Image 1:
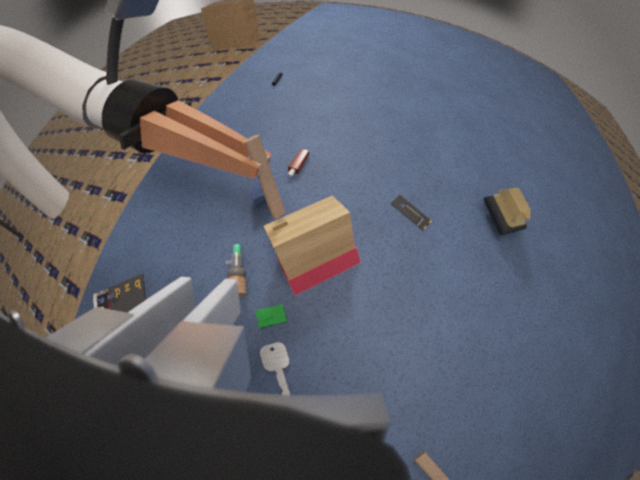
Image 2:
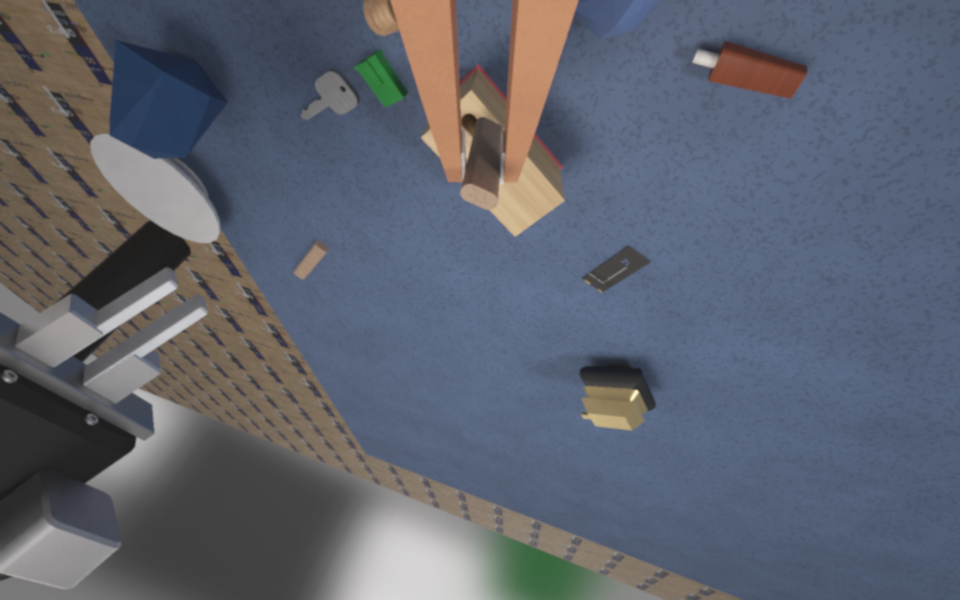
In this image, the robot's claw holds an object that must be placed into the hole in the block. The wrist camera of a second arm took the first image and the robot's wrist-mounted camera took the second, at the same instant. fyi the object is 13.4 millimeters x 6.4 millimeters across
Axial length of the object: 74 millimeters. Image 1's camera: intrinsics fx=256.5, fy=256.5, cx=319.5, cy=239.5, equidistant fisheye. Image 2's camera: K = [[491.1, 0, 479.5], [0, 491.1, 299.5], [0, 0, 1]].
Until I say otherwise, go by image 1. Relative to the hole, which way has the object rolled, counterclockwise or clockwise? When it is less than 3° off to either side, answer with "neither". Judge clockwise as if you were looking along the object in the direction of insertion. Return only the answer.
counterclockwise

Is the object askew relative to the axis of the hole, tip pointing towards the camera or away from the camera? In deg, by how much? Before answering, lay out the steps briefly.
If it were straight, the object would be seen about 56° from end-on
It's seen about 57° from end-on
Its rear end leans 57 - 56 = 1° away from the camera, so its tip points towards the camera
Answer: 1° towards

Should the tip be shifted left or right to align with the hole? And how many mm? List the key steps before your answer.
Tip at (278, 214), hole at (280, 225)
Gap along the axis ≈ 6.9 mm
Pushed straight in, it lands at (281, 220)
Its miss has a component of 3.0 px right
Scale that way ≈ 1.11 px/mm
Offset = 3.0 / 1.11 = 2.7 mm
Answer: 2.7 mm left

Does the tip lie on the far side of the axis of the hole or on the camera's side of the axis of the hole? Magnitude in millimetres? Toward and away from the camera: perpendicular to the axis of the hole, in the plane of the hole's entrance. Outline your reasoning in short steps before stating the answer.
Image 1: tip at (278, 214), hole at (280, 225)
Image 2: tip at (489, 127), hole at (474, 127)
Let g be the gap along the axis, d the offset away from image 1's camera, and s the offset to the right in image 1
s ≈ 2.7 mm
In image 1 it looks 10.0 mm out along the axis: 0.81 g + 0.59 d = 10.0
In image 2 it looks -1.9 mm out along the axis: 0.31 g - 0.74 d + 0.59 s = -1.9
Solving: g = 6.8 mm, d = 7.6 mm
Answer: 7.6 mm to the far side

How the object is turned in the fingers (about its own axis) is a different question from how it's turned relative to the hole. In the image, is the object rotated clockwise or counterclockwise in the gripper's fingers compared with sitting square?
clockwise

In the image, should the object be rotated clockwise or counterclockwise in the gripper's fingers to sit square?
counterclockwise
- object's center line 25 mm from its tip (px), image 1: (270, 191)
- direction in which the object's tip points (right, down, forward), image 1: [0.19, 0.72, 0.66]
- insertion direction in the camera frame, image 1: [0.20, 0.72, 0.67]
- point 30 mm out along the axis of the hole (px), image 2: (468, 150)
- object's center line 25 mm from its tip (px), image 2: (486, 146)
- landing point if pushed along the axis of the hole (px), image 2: (490, 122)
